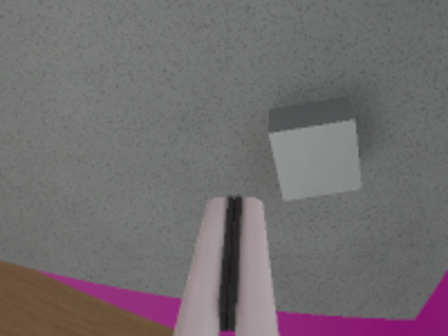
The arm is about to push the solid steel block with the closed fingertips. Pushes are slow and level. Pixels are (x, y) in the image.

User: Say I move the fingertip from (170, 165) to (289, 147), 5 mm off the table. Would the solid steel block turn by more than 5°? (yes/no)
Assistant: no

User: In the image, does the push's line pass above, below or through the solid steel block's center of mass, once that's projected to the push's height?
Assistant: Through it

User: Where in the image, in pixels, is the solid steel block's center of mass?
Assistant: (315, 149)

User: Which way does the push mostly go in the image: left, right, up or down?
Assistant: right
